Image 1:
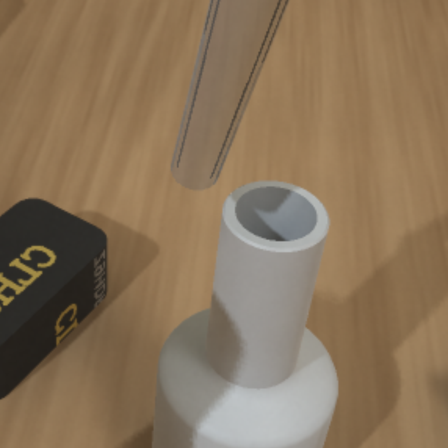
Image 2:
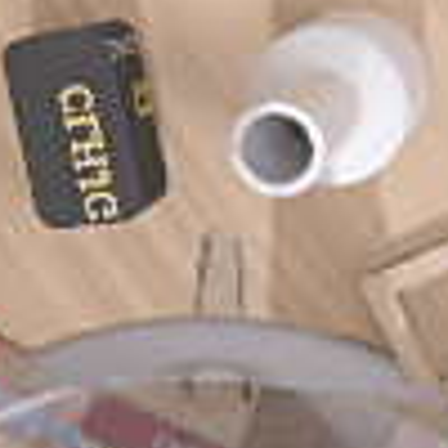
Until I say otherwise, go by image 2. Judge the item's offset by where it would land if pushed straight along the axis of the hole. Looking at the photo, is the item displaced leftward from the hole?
Yes
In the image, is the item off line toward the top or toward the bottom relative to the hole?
Toward the bottom
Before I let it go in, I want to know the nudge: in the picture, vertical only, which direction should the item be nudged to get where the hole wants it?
Up
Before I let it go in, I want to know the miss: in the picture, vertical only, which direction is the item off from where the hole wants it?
Down
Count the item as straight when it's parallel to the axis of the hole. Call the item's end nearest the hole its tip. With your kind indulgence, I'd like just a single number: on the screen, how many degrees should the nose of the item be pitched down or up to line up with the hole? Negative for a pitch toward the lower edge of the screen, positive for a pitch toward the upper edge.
-7°
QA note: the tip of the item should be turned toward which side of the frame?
Right
